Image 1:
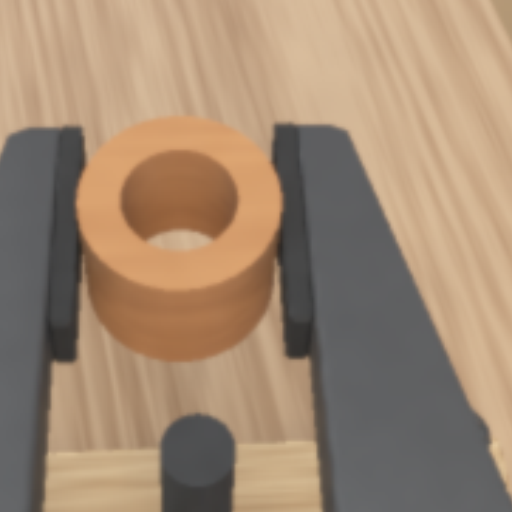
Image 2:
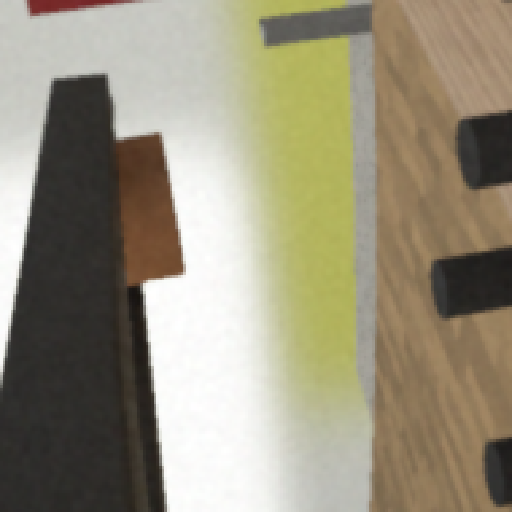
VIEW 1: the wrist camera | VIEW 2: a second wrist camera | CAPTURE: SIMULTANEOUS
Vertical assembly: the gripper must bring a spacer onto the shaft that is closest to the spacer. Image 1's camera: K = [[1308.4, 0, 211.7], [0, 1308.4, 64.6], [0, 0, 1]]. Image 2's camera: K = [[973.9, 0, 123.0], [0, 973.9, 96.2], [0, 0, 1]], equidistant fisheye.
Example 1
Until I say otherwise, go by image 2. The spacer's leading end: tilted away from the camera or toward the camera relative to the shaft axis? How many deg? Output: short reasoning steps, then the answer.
If it were straight, the spacer would be seen about 90° from end-on
It's seen about 89° from end-on
Its back end leans 90 - 89 = 1° toward the camera, so its leading end points away from the camera
Answer: away, 1 degree
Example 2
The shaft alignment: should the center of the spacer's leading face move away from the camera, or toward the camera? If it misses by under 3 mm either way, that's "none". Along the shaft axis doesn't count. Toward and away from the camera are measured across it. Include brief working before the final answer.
Image 2: leading end at [173, 203], shaft at [467, 154]
Image 1: leading end at [180, 277], shaft at [197, 449]
Let g be the gap along the axis, d the offset away from image 2's camera, and s the offset downward in image 2
s ≈ 0.7 mm
In image 2 it looks 39.1 mm out along the axis: 0.96 g + 0.29 d = 39.1
In image 1 it looks -1.9 mm across the axis (right is positive): -0.81 d - 0.59 s = -1.9
Solving: g = 40.2 mm, d = 1.8 mm
Answer: none
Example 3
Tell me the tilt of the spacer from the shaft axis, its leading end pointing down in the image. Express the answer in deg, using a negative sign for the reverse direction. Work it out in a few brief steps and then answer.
Leading end at [173, 203]
10 mm back along its center line: [99, 216]
If it were straight, that would be at [99, 213]
The difference has a component of 3.1 px down in the image
At about 7.46 px/mm, that's 3.1 / 7.46 = 0.4 mm
Its back end leans asin(0.4 / 10) = 2° that way, so its leading end points up in the image
Answer: -2
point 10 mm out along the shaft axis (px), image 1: [198, 413]
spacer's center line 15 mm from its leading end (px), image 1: [179, 200]
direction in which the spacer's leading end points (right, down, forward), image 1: [-0.01, 0.62, 0.79]
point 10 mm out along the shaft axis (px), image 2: [397, 165]
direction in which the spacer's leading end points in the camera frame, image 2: [0.98, -0.18, -0.01]
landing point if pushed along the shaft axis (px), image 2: [464, 160]
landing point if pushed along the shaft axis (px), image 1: [182, 445]
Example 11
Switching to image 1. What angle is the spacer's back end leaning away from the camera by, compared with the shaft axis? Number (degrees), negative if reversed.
-3
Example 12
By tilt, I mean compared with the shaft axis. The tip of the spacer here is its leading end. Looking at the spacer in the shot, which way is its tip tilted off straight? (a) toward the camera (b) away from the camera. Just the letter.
b
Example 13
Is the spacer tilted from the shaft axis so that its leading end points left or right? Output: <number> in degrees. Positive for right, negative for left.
0
